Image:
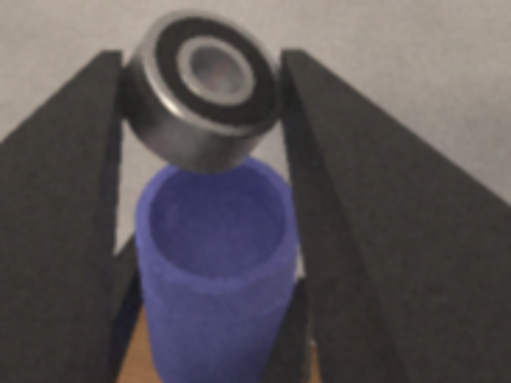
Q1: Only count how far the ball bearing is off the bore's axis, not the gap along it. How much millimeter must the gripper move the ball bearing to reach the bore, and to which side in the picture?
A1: 3.4 mm to the right
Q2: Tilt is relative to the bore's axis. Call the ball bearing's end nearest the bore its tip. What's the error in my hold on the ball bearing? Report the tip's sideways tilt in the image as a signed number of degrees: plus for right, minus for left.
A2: -27°
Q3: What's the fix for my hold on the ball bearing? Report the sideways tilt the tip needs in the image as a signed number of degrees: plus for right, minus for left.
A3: 27°
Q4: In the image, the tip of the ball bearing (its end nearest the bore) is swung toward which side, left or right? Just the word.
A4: left
